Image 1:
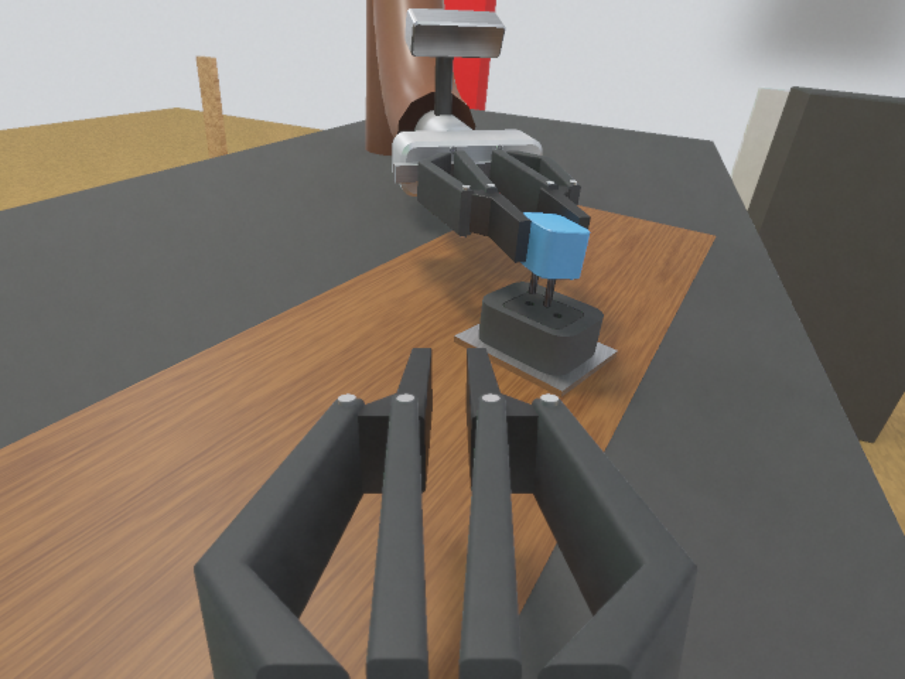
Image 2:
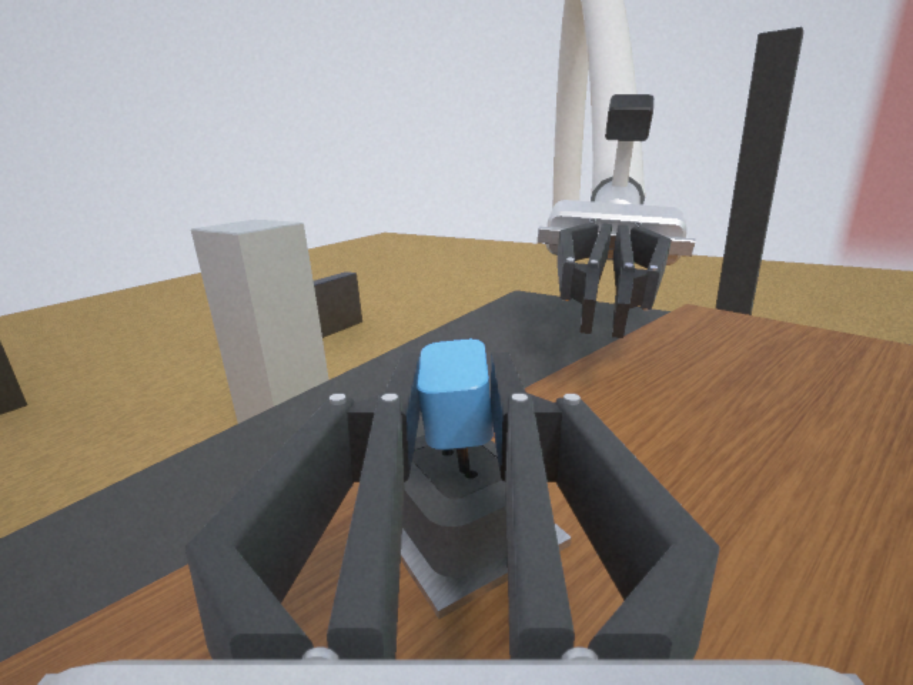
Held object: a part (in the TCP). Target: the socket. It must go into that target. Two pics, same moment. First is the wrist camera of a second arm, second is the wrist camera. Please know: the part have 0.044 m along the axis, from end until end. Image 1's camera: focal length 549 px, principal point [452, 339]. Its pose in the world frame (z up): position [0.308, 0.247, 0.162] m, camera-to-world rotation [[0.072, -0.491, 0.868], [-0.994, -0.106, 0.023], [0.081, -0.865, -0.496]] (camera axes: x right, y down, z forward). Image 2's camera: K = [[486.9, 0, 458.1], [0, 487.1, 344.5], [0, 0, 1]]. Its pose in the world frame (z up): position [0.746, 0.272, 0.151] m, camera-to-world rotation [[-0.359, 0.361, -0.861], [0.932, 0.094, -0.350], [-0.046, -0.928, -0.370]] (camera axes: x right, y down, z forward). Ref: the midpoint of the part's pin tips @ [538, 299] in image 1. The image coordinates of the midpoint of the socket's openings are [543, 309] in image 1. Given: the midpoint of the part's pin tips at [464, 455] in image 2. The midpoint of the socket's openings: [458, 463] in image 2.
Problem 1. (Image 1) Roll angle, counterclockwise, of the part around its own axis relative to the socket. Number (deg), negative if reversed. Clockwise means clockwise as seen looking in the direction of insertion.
-31
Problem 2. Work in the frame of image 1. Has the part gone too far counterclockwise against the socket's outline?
No
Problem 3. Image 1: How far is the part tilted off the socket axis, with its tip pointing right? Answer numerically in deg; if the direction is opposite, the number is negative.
-1
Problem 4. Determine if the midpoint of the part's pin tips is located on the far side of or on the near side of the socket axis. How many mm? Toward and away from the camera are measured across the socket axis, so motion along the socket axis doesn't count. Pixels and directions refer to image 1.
far side, 1 mm
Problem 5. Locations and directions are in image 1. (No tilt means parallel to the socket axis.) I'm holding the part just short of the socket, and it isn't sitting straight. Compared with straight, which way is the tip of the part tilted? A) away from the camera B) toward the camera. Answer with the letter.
B
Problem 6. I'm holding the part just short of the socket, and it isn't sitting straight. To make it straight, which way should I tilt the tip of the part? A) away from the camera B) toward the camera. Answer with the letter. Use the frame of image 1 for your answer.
A
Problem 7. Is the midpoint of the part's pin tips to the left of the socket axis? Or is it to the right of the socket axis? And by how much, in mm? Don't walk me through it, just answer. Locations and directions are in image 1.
left, 3 mm
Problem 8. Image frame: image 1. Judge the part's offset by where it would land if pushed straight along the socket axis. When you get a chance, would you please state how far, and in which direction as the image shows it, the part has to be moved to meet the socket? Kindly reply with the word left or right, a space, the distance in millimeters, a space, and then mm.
right 3 mm
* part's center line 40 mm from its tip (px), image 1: [553, 229]
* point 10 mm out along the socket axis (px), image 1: [546, 293]
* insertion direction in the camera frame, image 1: [-0.08, 0.86, 0.50]
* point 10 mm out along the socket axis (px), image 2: [457, 442]
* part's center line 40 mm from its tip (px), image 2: [453, 371]
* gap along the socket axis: 5 mm
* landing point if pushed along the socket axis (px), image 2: [464, 465]
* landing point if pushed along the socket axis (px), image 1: [537, 308]
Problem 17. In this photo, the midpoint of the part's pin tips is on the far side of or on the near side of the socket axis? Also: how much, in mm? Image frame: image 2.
near side, 2 mm
